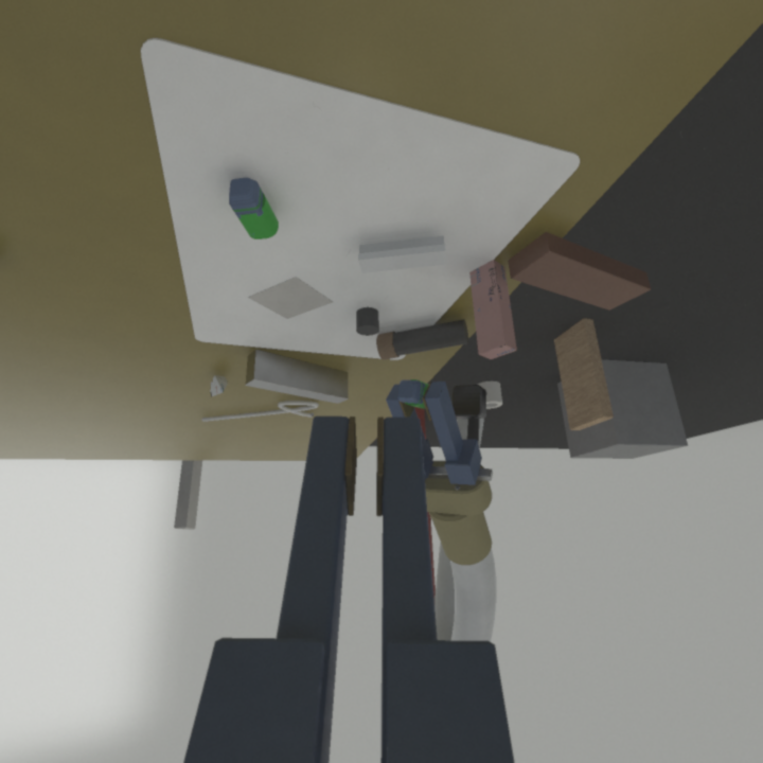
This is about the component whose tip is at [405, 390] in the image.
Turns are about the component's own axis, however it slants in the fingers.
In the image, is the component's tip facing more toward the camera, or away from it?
toward
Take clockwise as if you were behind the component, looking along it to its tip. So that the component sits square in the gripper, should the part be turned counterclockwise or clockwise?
clockwise
